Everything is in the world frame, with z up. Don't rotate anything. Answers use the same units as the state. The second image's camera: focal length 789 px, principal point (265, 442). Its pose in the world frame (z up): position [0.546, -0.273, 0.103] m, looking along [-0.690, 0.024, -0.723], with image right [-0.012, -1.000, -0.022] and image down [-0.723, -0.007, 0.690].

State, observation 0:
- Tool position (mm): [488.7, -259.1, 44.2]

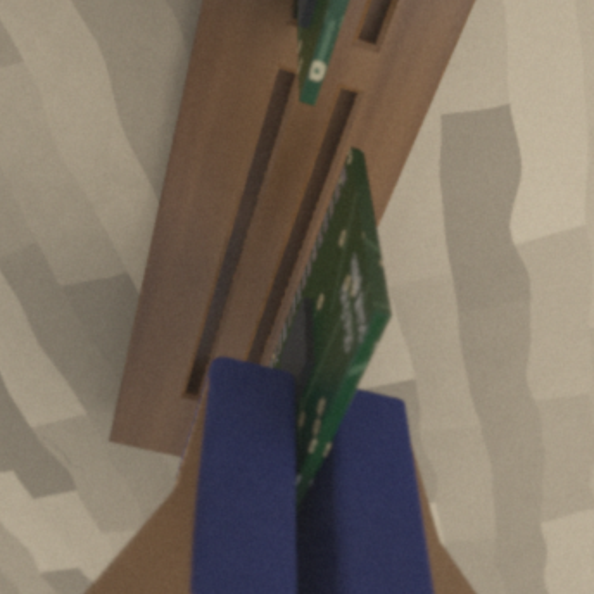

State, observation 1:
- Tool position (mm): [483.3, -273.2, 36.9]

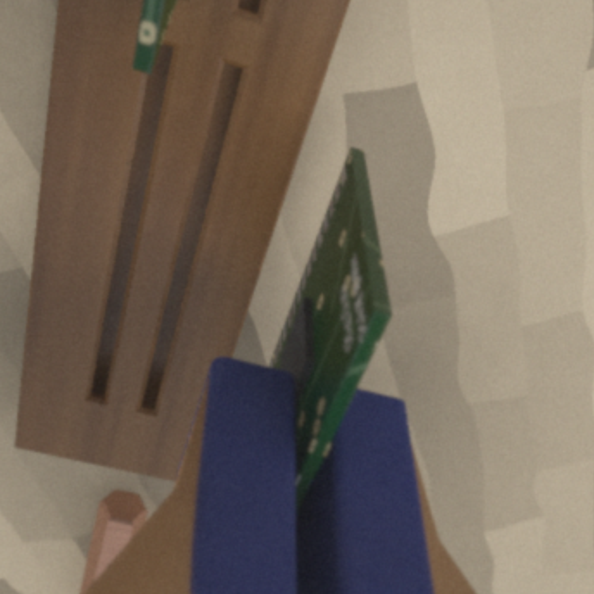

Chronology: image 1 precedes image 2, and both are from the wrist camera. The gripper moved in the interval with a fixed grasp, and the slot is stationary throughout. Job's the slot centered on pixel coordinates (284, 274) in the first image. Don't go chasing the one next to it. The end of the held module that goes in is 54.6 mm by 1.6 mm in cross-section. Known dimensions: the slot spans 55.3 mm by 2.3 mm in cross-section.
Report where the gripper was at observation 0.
[488.7, -259.1, 44.2]

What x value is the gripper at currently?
483.3
